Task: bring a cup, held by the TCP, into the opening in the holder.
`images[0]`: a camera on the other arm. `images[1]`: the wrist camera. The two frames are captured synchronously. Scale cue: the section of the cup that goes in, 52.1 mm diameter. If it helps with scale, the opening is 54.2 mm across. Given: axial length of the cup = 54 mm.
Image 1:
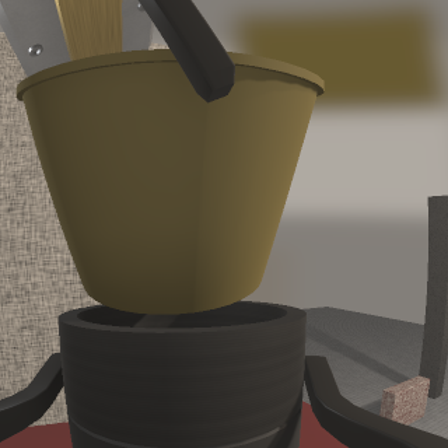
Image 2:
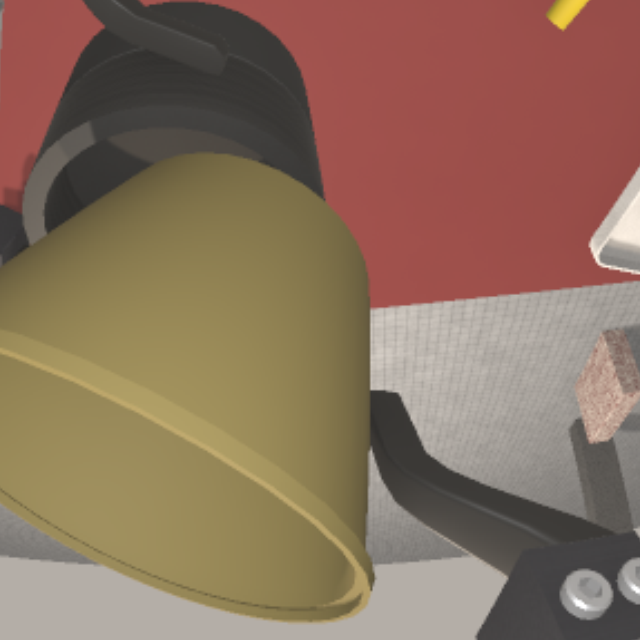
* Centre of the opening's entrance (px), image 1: [182, 310]
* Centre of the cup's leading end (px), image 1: [172, 272]
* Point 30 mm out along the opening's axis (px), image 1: [181, 195]
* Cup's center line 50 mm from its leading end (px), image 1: [170, 95]
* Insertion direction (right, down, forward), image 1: [0.00, 0.99, 0.11]
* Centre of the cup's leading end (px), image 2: [235, 269]
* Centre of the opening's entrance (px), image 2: [173, 235]
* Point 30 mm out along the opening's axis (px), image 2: [160, 359]
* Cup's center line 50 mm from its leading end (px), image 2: [114, 496]
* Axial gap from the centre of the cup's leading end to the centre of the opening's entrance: 9.7 mm
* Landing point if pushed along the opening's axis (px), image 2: [235, 233]
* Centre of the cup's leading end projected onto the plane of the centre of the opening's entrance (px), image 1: [172, 305]
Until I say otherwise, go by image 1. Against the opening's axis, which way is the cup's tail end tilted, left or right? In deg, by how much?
Left, 1°
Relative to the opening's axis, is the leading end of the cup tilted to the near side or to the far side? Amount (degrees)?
Far side, 21°
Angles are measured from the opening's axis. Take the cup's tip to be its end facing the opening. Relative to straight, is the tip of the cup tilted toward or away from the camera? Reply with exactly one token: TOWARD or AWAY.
AWAY
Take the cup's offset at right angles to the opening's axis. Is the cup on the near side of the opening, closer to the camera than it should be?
No
